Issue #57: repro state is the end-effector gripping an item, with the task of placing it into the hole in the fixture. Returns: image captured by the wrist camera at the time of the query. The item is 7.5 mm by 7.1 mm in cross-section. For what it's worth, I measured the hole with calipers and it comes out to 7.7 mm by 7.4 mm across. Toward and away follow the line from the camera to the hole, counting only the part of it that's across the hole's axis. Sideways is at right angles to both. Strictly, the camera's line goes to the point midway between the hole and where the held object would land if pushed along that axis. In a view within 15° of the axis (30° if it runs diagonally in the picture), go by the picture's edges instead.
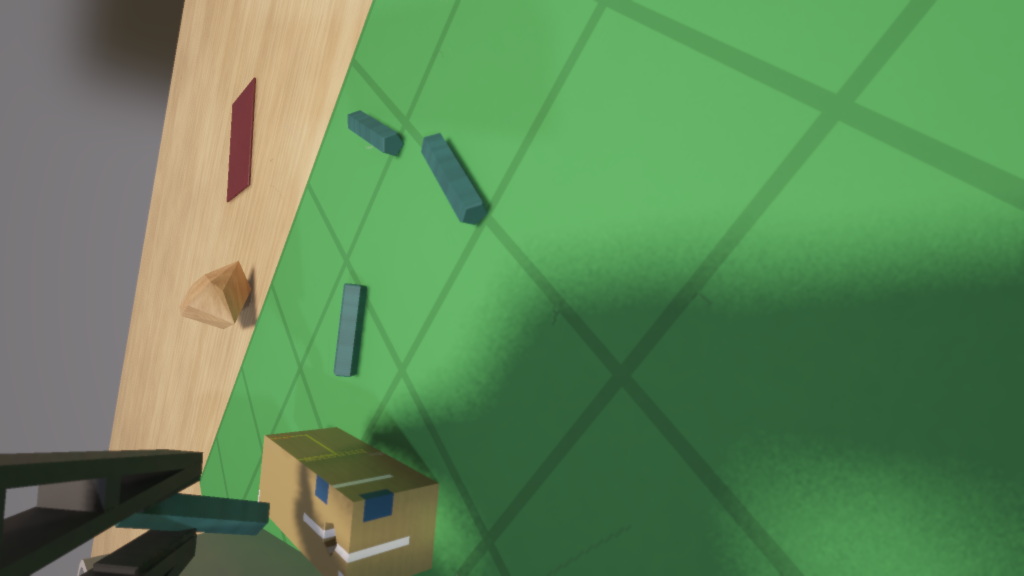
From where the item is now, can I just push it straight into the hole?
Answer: Not yet. Tilt the item's rear end 15° down in the image and 14° farther from the camera, pivoting on its tip. Move the item 8.0 mm down in the image and 7.3 mm closer to the camera. Then push it straight in.
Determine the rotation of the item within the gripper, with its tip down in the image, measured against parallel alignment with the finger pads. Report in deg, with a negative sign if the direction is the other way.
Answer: 20
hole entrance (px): [329, 538]
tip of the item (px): [262, 517]
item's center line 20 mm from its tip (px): [173, 509]
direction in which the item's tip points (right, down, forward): [0.59, 0.40, 0.71]
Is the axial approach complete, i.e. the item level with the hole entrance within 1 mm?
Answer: no
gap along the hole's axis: 12.4 mm
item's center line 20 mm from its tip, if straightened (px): [161, 538]
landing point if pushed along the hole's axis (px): [314, 506]
